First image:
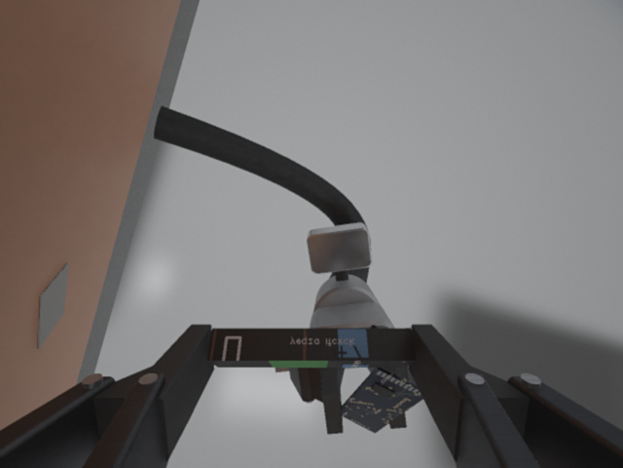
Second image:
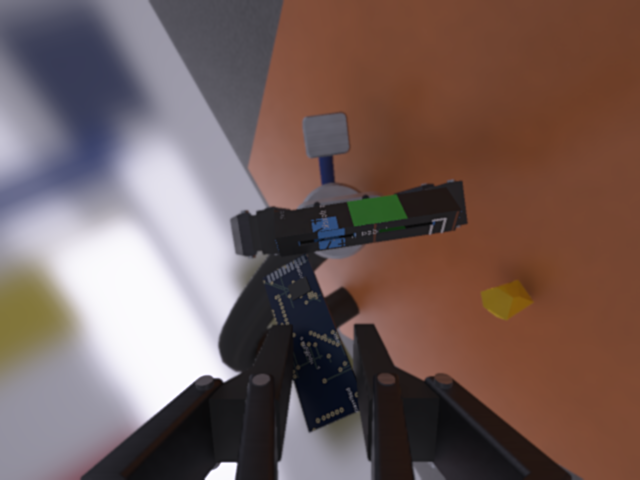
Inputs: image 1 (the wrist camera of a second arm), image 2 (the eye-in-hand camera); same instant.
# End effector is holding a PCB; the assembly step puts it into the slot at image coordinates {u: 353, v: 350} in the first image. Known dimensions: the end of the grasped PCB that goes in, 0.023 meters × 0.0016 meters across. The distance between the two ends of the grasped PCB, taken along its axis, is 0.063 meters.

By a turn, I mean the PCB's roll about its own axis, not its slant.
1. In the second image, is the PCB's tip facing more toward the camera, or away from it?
away
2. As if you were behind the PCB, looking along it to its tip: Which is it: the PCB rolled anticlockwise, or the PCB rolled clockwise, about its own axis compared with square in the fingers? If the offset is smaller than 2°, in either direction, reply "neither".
anticlockwise
